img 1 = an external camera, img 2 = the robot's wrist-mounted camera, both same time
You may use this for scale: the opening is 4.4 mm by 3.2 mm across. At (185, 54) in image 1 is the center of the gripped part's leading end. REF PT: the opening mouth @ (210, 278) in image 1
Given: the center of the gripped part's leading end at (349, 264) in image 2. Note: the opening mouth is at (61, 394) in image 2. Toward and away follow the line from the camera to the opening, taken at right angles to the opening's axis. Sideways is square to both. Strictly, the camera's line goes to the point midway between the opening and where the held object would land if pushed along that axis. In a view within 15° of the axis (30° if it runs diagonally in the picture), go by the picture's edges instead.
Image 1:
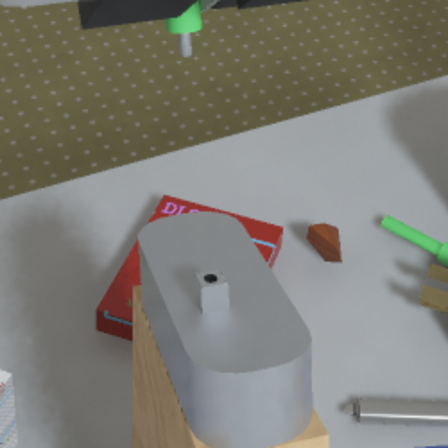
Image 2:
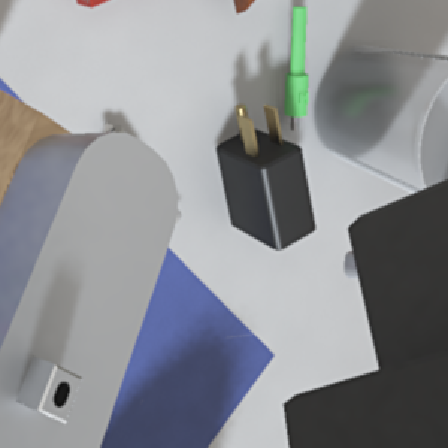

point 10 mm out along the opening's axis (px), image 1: (209, 242)
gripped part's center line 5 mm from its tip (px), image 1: (184, 36)
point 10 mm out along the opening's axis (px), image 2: (97, 408)
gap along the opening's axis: 0.0485 m
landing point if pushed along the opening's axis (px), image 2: (132, 237)
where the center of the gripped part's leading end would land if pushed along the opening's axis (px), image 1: (193, 223)

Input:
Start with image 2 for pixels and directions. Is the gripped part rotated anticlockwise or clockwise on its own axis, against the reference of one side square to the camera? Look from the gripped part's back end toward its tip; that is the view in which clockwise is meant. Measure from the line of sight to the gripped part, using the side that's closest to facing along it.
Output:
clockwise

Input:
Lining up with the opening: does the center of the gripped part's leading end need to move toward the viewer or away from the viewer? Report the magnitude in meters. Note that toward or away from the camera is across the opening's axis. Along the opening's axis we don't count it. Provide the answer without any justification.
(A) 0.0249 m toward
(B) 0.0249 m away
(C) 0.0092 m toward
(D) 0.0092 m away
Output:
C

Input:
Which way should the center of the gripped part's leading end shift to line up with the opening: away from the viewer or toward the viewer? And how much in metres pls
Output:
toward, 0.0092 m

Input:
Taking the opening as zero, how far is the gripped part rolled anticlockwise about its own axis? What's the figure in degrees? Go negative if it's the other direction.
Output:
7

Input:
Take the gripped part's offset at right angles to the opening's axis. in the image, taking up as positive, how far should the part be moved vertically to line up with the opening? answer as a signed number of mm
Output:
-29.7 mm

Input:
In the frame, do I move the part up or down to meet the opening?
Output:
down

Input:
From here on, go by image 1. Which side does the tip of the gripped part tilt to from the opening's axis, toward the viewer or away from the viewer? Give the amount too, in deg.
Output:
toward, 3°

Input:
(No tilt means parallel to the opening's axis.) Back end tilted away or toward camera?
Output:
away
